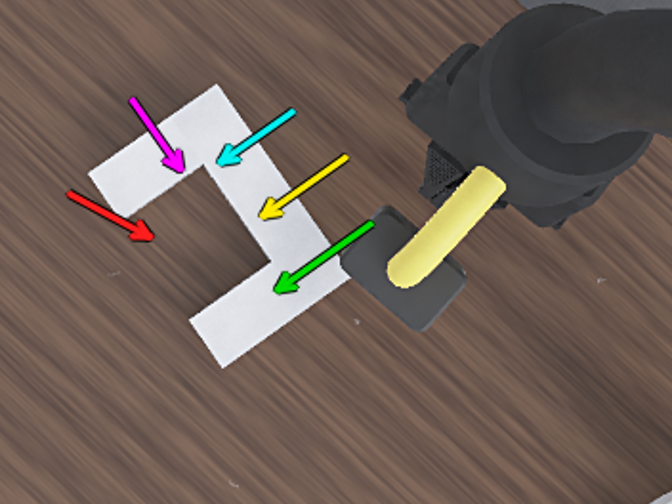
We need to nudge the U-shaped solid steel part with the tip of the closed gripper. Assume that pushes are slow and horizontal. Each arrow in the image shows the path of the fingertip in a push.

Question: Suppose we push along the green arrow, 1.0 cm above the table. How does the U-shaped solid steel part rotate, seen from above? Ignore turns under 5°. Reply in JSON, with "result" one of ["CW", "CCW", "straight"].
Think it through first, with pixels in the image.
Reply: The push goes from (370, 223) to (278, 289).
In the image, it goes mostly left.
The center of mass is at (230, 217).
The push's line passes below the center of mass.
Pushing left, below the center of mass, turns it clockwise.
Answer: {"result": "CW"}
